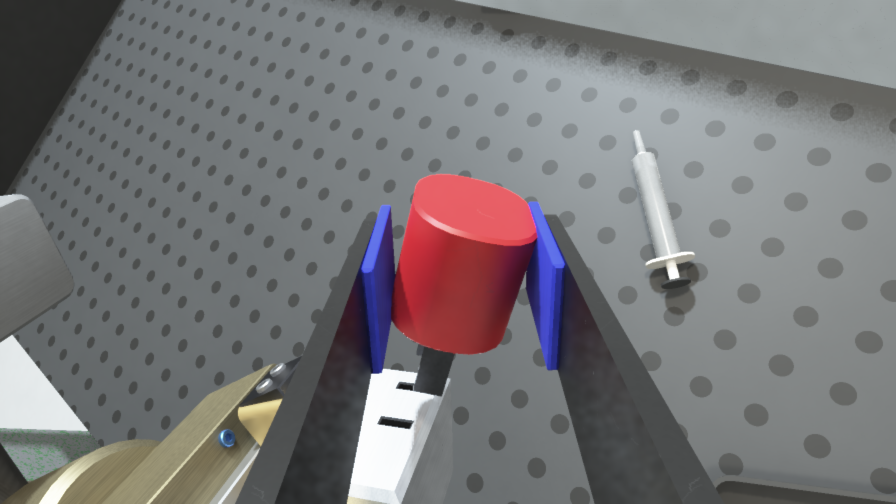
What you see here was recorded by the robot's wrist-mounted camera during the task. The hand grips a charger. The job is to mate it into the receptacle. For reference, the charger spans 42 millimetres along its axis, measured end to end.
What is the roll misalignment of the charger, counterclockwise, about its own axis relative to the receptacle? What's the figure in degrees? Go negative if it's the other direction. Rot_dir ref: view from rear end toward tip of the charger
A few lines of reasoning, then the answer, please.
Across its tip, its midline runs from x=414, y=371 to x=441, y=376
Matched to the receptacle, that would run from x=415, y=369 to x=441, y=378
So it's rolled about 14° counterclockwise
So: +14

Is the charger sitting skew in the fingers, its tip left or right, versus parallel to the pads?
Left

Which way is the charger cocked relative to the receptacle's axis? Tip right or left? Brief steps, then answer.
Tip at x=428, y=373
30 mm back along its center line: x=461, y=258
If it were straight, that would be at x=422, y=251
The difference has a component of 37.9 px right
At about 4.94 px/mm, that's 37.9 / 4.94 = 7.7 mm
Its rear end leans asin(7.7 / 30) = 15° that way, so its tip points left
So: Left

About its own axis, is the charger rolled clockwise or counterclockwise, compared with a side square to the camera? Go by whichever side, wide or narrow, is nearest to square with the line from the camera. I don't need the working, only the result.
Counterclockwise

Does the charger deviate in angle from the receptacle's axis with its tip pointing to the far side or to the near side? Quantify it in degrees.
Far side, 4°

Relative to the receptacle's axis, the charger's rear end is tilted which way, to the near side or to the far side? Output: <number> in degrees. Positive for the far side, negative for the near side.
-4
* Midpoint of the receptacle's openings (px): x=404, y=404

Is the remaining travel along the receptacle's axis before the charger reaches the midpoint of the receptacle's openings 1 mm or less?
No
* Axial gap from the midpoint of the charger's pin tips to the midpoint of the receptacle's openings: 7.6 mm
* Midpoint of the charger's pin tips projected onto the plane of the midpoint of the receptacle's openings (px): x=429, y=401
